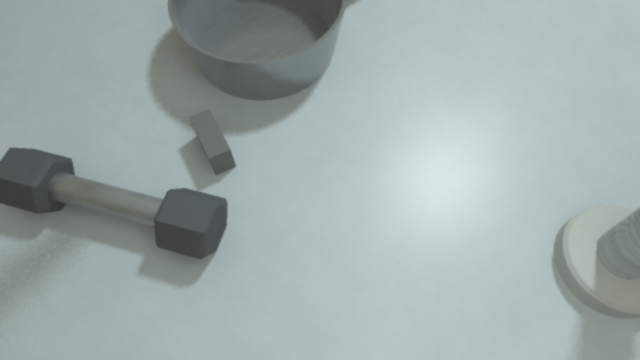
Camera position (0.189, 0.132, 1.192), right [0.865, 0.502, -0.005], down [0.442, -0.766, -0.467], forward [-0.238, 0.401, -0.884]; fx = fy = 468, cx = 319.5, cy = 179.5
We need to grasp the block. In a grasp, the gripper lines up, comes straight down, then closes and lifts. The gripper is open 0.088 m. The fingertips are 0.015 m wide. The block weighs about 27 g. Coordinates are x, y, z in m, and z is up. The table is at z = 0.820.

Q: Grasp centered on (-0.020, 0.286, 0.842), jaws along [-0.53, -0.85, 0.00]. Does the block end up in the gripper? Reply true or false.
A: true
